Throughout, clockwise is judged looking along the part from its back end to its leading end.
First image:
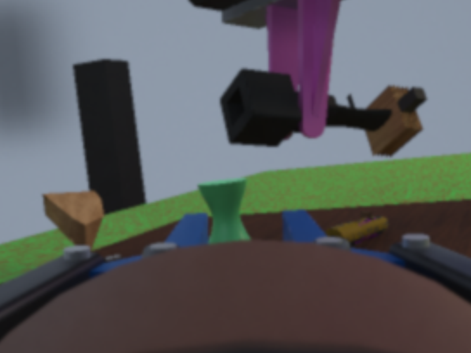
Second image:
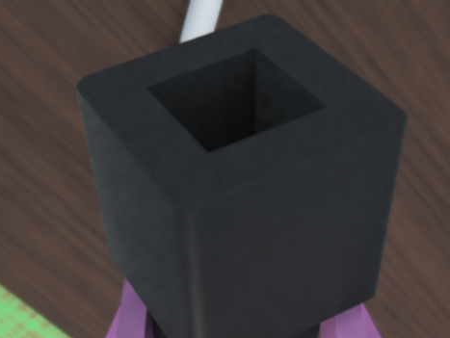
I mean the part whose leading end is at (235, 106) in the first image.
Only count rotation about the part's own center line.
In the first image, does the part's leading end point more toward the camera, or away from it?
Toward
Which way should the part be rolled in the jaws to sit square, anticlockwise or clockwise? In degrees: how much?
Anticlockwise, 29°
